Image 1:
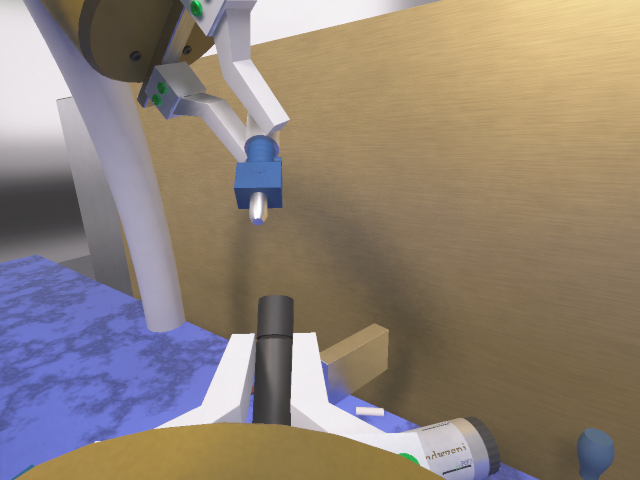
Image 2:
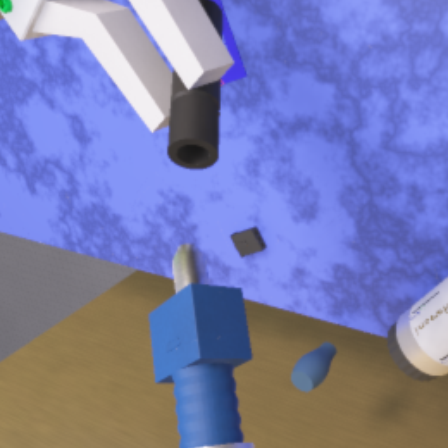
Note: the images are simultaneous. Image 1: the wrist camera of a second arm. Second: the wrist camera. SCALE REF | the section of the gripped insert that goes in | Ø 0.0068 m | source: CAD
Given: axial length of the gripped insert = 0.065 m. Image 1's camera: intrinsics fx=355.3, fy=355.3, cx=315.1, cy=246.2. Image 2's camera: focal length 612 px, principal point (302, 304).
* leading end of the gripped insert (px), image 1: (257, 221)
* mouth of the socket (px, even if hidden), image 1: (276, 300)
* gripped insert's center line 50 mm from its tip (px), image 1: (262, 136)
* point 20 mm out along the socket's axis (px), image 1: (277, 248)
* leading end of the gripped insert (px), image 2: (187, 247)
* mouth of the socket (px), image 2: (193, 154)
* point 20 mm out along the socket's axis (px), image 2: (189, 229)
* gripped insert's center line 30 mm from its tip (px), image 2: (205, 391)
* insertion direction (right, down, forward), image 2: [-0.03, -0.92, 0.38]
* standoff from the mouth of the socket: 28.9 mm
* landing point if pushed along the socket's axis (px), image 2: (193, 132)
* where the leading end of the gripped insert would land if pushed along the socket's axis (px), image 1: (253, 297)
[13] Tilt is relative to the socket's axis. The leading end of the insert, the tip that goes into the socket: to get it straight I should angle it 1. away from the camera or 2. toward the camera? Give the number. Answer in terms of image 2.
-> 1
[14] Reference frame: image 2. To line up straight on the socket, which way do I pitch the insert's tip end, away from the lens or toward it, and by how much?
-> Away from the lens, 3.0°
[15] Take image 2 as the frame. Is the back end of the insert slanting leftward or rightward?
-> It slants rightward.
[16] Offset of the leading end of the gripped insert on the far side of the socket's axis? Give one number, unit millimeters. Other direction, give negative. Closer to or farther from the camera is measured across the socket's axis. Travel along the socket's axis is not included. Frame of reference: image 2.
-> -8.2
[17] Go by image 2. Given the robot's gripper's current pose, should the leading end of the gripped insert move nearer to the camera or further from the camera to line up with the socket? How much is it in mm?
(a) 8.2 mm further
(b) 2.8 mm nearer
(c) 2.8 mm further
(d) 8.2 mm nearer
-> a
